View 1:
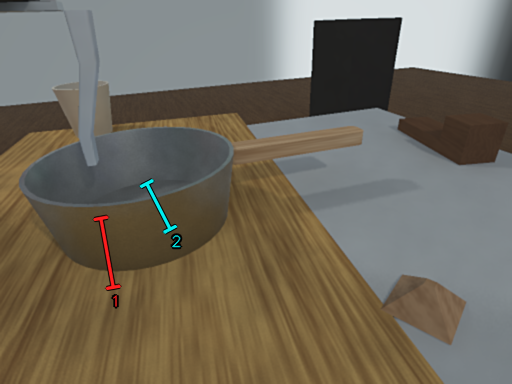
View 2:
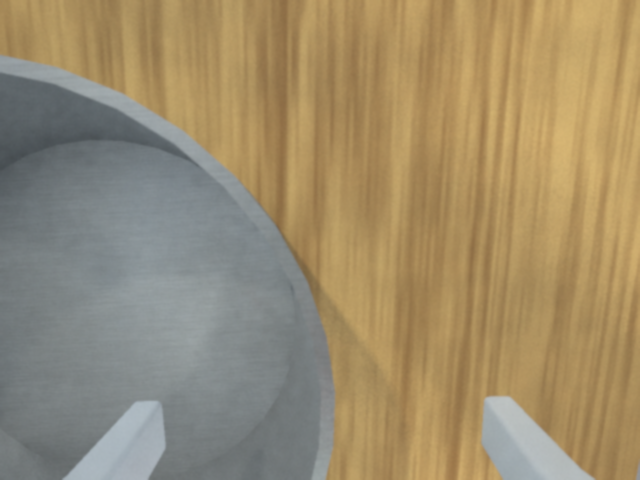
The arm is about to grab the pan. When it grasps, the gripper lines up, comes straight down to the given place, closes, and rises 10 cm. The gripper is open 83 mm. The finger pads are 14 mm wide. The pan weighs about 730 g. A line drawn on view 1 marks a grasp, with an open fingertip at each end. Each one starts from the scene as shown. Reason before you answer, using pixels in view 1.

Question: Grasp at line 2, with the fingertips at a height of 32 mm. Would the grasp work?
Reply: Open fingertips: [146, 183] and [170, 229]
Way in: a finger hits the pan at [157, 197].
Answer: No.

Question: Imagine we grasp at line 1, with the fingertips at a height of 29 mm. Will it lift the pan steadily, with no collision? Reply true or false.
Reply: Open fingertips: [100, 218] and [113, 287]
Way in: clear.
The fingers overlap it by 33 mm from their tips.
Width at the pads: 14 mm
Once gripped, the pads press on it about 30° from head-on.
Weight: about 730 g
Center of mass: [153, 194], 82 mm horizontally from the middle of where it's gripped
That's more twist than the pads can resist.
Answer: false
